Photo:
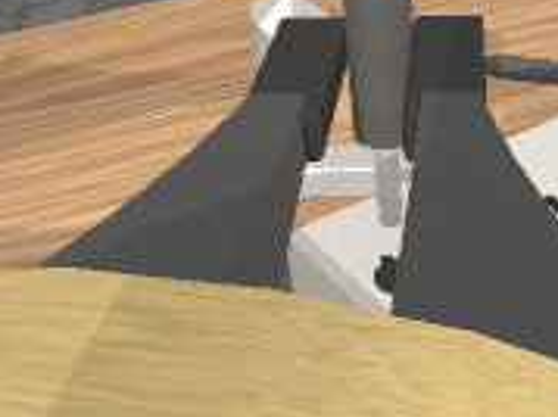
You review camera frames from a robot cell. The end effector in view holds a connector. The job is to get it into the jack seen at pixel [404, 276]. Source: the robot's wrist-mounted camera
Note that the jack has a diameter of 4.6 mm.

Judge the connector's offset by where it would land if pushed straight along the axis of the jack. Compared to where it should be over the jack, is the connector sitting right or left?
left
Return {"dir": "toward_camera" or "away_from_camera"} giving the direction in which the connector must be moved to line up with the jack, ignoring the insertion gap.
{"dir": "toward_camera"}
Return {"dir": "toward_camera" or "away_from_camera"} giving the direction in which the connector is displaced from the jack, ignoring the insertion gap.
{"dir": "away_from_camera"}
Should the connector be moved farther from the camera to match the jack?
No
